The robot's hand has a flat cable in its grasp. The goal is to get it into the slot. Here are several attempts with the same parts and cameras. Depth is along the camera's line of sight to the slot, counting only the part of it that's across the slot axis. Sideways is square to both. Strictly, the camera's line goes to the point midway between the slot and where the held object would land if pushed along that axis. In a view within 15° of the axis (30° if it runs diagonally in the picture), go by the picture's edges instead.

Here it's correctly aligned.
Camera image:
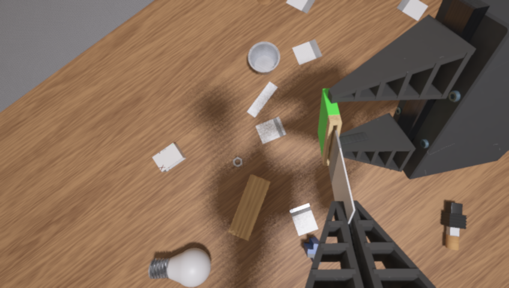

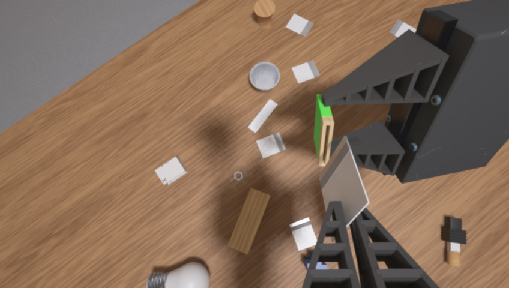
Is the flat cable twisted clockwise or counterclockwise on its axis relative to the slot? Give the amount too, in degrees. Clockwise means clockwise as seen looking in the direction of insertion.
clockwise, 21°
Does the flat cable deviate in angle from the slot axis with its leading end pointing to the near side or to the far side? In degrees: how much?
far side, 5°
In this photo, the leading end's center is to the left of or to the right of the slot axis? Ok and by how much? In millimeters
right, 1.7 mm
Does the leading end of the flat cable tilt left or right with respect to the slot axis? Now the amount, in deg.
left, 1°
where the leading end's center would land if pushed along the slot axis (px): (328, 143)
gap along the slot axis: 9.4 mm

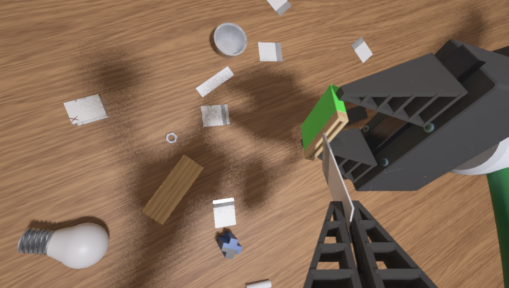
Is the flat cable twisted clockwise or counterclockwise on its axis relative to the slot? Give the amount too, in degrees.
counterclockwise, 29°
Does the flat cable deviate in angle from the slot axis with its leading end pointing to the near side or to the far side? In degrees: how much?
far side, 1°
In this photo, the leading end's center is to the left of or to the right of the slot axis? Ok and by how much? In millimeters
left, 1.5 mm
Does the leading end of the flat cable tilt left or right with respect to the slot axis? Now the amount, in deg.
left, 8°
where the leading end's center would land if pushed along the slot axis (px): (322, 144)
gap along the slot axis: 5.1 mm

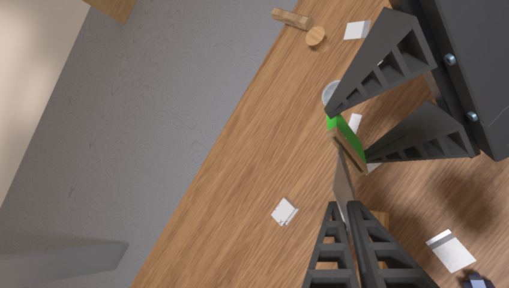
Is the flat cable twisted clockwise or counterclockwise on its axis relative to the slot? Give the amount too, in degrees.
clockwise, 13°
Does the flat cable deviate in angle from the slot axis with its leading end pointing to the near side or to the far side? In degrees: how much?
far side, 18°
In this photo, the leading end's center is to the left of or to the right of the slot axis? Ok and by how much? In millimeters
left, 1.5 mm
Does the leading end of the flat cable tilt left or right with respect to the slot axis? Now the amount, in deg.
right, 6°
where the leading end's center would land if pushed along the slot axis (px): (347, 162)
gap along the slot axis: 5.5 mm

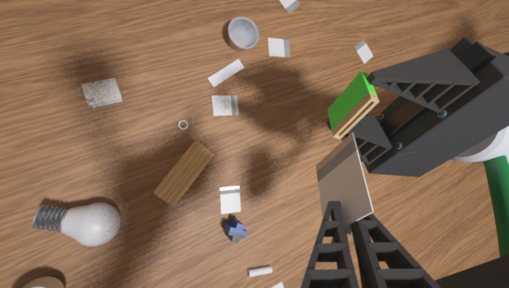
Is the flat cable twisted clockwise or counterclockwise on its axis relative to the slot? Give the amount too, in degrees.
clockwise, 1°
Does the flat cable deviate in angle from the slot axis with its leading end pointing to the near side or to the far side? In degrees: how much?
far side, 1°
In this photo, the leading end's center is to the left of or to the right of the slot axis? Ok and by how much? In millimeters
left, 13.8 mm
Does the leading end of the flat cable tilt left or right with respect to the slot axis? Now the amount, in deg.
right, 1°
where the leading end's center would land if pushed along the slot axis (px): (325, 114)
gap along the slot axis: 25.2 mm
